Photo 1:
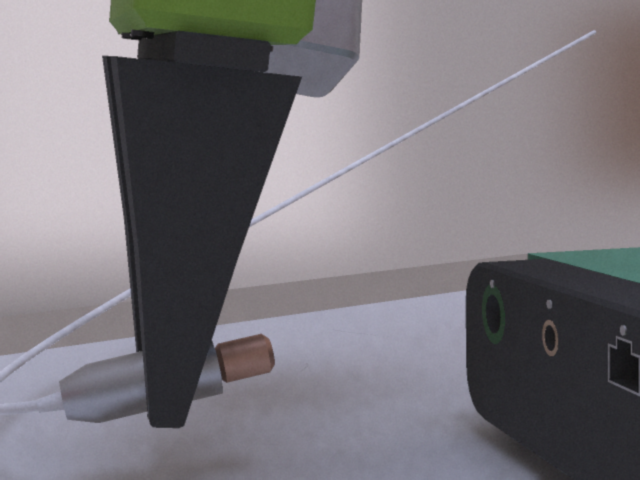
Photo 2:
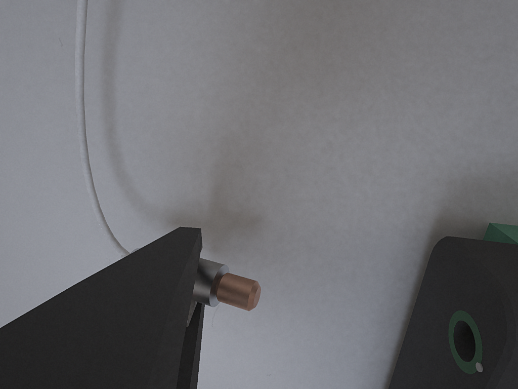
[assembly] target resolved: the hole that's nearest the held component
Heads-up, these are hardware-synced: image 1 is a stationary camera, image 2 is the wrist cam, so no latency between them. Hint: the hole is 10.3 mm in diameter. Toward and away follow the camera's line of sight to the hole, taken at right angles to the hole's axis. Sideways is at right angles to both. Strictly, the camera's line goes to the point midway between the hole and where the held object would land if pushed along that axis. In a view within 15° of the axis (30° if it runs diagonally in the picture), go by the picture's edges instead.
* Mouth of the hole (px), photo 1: (493, 314)
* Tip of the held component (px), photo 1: (271, 351)
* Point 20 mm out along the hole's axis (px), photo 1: (420, 318)
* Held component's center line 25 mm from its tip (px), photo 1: (171, 374)
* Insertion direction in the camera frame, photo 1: [0.97, -0.05, 0.23]
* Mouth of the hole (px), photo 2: (463, 340)
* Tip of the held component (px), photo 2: (257, 297)
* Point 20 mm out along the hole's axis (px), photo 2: (387, 326)
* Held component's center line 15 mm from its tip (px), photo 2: (217, 284)
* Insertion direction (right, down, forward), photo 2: [0.98, 0.11, -0.16]
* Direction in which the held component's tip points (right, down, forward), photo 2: [0.94, 0.17, -0.31]
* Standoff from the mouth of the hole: 59 mm
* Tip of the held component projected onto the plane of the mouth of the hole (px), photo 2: (452, 331)
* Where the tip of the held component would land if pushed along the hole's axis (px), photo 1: (496, 335)
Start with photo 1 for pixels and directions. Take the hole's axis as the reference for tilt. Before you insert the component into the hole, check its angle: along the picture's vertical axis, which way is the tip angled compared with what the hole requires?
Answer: Up
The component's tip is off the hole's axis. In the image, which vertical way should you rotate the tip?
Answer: Down
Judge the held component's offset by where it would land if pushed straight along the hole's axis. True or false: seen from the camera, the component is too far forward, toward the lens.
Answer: True
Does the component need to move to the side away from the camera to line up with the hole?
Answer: Yes
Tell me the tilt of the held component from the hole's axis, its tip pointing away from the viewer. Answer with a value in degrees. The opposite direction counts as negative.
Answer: -2
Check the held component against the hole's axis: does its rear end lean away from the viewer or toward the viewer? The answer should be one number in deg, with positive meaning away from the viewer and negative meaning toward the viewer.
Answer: 2
